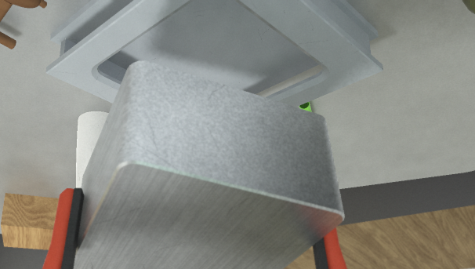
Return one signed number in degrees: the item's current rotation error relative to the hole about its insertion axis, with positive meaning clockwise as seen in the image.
-23
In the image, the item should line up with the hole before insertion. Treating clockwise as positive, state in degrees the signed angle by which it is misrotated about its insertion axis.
-23°
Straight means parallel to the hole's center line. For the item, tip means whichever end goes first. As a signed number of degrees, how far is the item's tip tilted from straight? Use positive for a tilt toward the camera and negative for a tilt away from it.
-14°
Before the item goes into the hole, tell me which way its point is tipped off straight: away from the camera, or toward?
Away
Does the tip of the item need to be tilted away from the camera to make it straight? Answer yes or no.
no
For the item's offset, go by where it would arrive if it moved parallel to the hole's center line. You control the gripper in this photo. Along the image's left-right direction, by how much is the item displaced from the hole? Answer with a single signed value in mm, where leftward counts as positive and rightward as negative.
+4.6 mm
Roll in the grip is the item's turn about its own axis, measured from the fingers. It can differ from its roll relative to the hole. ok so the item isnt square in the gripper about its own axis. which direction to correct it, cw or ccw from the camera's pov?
ccw
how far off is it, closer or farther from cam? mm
closer, 13.8 mm
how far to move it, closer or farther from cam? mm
farther, 13.8 mm
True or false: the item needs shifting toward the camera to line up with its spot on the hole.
False
